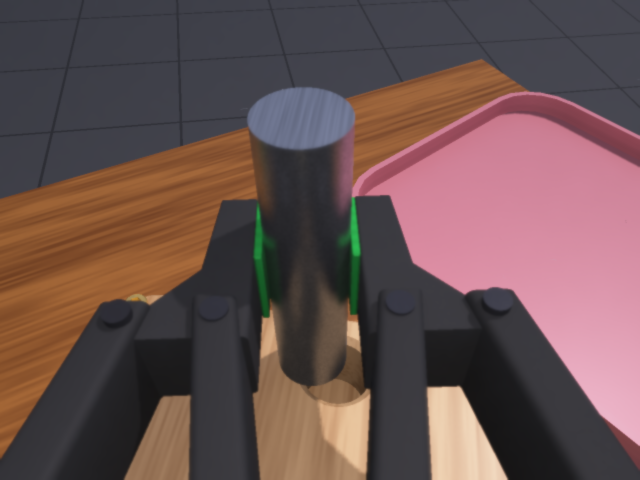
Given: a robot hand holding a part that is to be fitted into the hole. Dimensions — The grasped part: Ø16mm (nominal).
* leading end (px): (312, 355)
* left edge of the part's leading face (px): (278, 353)
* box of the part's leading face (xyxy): [278, 327, 346, 386]
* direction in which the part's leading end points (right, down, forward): [0.02, 0.69, 0.73]
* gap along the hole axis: 3.8 mm
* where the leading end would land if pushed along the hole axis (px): (312, 363)
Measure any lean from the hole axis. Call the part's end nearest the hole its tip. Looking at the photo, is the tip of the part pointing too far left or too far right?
It's pointing too far right.
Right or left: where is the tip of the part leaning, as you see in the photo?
right
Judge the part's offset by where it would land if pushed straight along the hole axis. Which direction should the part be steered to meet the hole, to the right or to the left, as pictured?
It should be steered to the right.
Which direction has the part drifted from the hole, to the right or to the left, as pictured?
It has drifted to the left.
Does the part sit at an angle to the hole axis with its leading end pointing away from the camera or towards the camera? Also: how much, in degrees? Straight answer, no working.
0°
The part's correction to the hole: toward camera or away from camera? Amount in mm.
Toward camera, 0.8 mm.
